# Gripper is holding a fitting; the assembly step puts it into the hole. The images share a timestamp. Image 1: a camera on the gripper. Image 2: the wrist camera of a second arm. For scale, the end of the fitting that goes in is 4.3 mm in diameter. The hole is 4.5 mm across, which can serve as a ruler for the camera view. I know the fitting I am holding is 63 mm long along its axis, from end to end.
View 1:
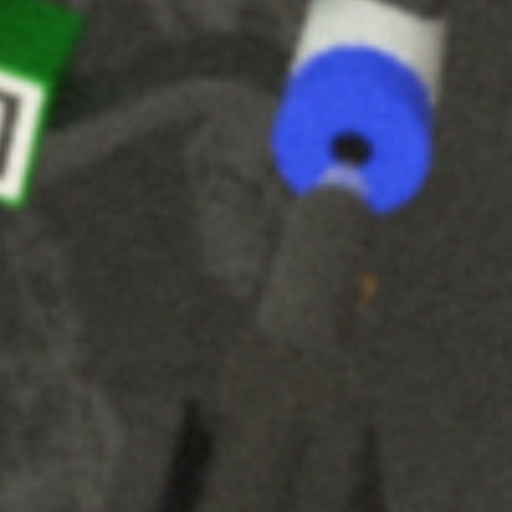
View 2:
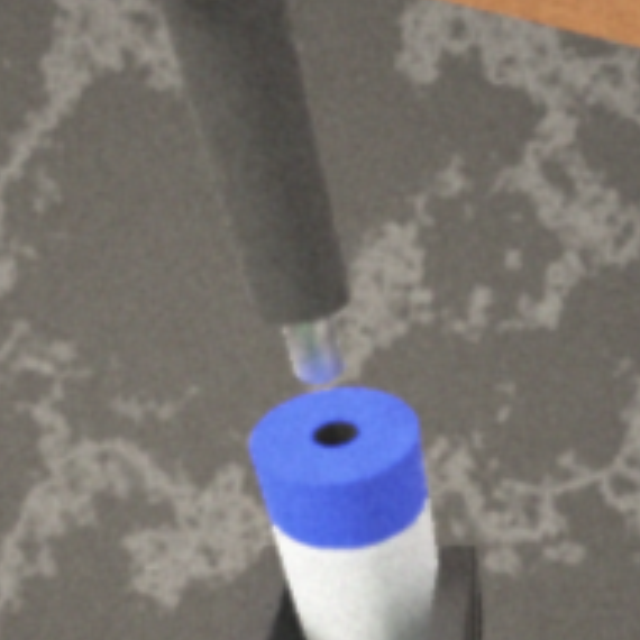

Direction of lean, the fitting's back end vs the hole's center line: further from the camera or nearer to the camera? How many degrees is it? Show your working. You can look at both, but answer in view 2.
Tip at (321, 370)
20 mm back along its center line: (258, 131)
If it were straight, that would be at (268, 128)
The difference has a component of 1.5 px nearer to the camera
At about 4.78 px/mm, that's 1.5 / 4.78 = 0.3 mm
Its back end leans asin(0.3 / 20) = 1° that way, so its tip points further from the camera
Answer: nearer, 1 deg
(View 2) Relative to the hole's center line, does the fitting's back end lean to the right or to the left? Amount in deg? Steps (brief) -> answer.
Tip at (321, 370)
20 mm back along its center line: (258, 131)
If it were straight, that would be at (268, 128)
The difference has a component of 11.1 px to the left
At about 14.2 px/mm, that's 11.1 / 14.2 = 0.8 mm
Its back end leans asin(0.8 / 20) = 2° that way, so its tip points to the right
Answer: left, 2 deg
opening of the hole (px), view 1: (351, 149)
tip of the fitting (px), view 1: (343, 184)
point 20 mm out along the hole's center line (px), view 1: (326, 265)
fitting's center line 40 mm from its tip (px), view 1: (275, 449)
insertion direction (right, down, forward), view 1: [0.00, -0.67, 0.74]
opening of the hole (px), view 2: (335, 433)
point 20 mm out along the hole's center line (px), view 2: (289, 218)
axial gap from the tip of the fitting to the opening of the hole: 6.6 mm
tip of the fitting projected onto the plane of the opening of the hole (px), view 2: (334, 433)
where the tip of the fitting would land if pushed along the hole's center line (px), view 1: (351, 149)
